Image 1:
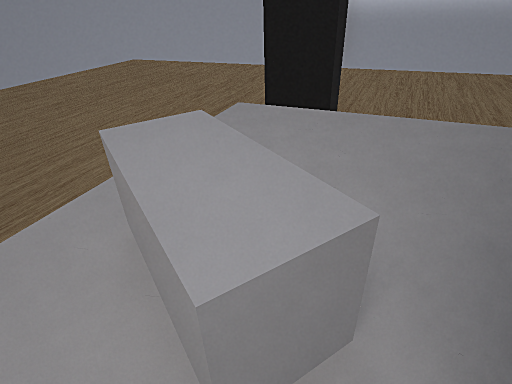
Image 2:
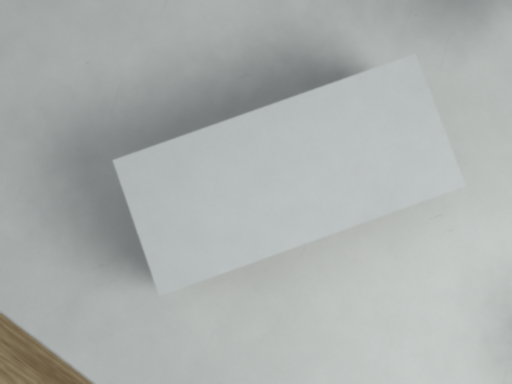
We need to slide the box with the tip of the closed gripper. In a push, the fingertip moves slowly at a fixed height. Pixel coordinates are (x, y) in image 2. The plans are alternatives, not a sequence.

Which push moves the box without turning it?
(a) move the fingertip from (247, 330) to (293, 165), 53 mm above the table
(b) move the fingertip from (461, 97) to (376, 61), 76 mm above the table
(a)
